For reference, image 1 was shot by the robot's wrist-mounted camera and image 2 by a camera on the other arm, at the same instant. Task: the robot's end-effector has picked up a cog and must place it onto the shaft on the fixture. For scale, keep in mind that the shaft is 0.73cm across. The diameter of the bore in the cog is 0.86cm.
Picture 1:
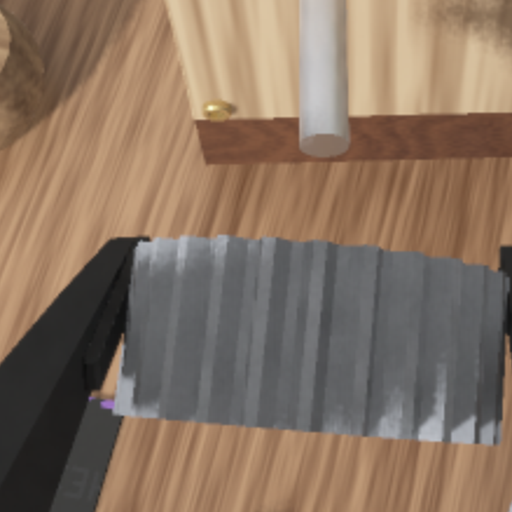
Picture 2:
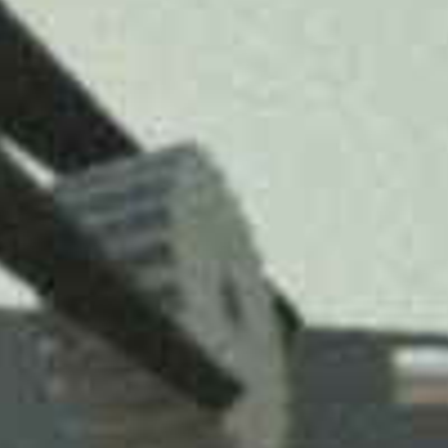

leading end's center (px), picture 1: (323, 265)
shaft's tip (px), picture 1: (324, 145)
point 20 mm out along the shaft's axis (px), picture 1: (325, 276)
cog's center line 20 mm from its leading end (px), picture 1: (308, 426)
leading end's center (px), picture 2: (232, 306)
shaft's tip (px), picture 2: (396, 376)
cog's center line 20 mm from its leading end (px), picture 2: (100, 338)
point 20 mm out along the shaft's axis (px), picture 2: (248, 372)
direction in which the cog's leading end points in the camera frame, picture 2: [0.86, -0.21, -0.46]
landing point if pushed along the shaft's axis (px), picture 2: (398, 308)
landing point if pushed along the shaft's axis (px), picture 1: (322, 113)
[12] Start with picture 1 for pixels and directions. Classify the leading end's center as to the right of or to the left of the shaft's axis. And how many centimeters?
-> 0.0 cm
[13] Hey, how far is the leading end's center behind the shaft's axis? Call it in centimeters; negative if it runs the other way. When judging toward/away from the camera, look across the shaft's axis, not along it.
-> -0.9
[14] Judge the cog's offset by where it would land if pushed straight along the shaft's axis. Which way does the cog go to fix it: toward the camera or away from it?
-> Away from the camera, 9 mm.
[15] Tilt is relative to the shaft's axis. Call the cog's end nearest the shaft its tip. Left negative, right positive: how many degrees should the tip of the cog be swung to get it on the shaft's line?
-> -6°
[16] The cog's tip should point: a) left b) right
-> a
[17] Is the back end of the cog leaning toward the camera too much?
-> No
